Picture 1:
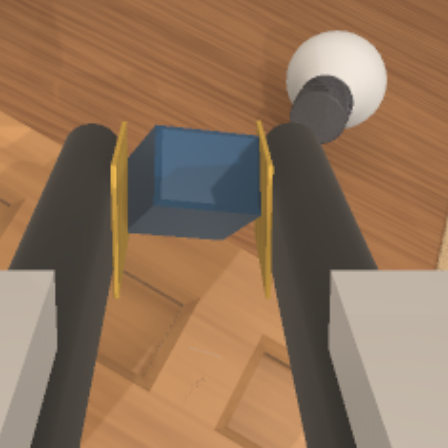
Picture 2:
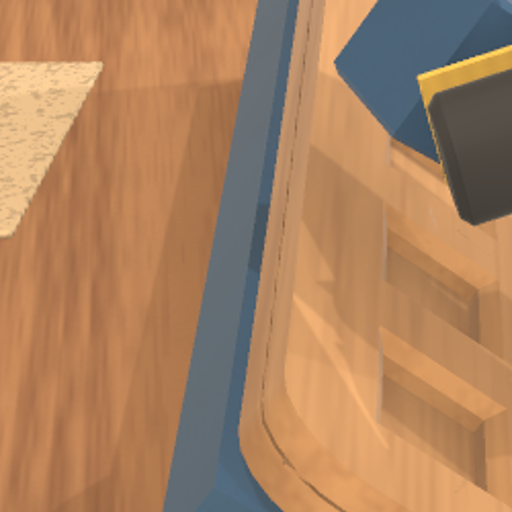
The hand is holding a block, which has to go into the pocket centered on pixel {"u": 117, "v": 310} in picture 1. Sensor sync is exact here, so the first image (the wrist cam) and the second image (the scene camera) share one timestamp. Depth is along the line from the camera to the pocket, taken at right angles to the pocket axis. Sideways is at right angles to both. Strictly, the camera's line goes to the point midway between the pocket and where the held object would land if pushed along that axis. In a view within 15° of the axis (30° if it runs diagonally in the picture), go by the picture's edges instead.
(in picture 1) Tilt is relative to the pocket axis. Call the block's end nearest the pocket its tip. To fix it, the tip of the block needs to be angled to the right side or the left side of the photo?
It needs to be angled to the right side.
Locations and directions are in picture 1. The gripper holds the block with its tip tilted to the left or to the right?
The tip is tilted to the left.
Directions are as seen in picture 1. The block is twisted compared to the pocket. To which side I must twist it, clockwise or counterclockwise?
Clockwise
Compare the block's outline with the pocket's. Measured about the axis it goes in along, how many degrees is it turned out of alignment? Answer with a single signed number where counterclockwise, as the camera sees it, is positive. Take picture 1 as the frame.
+28.2 degrees
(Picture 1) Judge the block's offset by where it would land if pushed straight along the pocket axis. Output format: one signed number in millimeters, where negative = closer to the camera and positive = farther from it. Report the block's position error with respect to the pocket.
17
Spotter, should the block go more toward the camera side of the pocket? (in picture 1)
Yes
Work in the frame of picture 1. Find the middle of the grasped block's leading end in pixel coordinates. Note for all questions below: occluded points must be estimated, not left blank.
(172, 201)
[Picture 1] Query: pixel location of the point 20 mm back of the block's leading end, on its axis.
(209, 169)
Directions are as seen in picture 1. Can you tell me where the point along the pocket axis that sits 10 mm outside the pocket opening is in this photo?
(124, 297)
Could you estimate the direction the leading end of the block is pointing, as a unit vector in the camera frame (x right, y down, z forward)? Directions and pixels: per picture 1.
[-0.25, 0.29, 0.92]
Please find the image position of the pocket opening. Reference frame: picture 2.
(442, 279)
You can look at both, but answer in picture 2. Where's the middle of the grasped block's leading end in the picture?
(394, 122)
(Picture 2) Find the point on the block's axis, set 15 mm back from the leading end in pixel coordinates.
(468, 22)
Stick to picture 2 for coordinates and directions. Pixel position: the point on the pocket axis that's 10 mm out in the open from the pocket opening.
(490, 221)
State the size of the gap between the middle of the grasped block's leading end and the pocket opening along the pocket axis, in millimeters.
14 mm
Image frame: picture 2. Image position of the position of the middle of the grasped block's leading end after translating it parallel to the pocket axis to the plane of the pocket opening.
(329, 206)
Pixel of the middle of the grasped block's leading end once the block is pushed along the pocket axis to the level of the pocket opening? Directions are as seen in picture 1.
(160, 225)
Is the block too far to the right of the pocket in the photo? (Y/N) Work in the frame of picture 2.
N
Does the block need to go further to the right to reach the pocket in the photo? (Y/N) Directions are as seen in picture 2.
Y
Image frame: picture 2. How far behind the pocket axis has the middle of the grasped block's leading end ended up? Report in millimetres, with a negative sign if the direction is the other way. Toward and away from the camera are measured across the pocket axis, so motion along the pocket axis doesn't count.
-5
